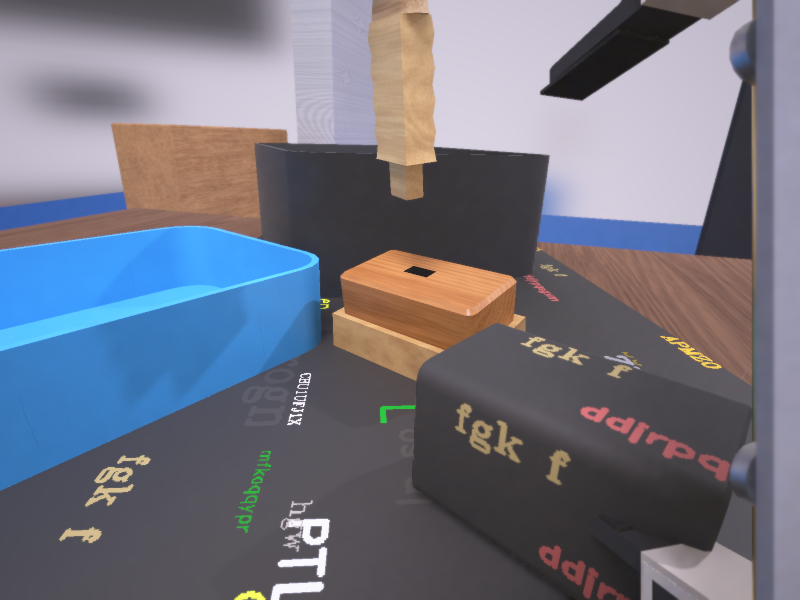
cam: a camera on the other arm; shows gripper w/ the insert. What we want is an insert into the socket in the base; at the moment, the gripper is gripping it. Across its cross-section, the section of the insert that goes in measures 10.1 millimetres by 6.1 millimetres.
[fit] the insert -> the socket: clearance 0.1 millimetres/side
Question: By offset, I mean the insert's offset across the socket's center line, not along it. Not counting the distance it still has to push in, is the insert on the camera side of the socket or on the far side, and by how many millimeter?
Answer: On the camera side, 3.4 mm.

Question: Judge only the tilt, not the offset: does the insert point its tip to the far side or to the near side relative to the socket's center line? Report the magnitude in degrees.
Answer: 0 degrees

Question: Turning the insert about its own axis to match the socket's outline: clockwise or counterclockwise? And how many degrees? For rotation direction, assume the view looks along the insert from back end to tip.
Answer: 22 degrees counterclockwise

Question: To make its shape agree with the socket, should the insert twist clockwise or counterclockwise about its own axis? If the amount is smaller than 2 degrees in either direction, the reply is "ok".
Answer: Counterclockwise

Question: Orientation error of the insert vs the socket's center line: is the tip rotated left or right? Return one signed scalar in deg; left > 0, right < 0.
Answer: 0

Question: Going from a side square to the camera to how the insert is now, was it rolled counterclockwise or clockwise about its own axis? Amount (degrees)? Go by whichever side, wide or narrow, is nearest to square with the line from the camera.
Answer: 30 degrees counterclockwise
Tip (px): [406, 196]
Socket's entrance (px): [419, 271]
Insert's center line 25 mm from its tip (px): [403, 111]
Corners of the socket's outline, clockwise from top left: [402, 271], [413, 265], [436, 271], [426, 277]
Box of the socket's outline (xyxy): [402, 265, 436, 277]
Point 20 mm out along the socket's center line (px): [417, 216]
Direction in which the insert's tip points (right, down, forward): [0.05, 0.89, 0.44]
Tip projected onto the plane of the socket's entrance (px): [410, 275]
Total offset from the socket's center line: 4.7 mm
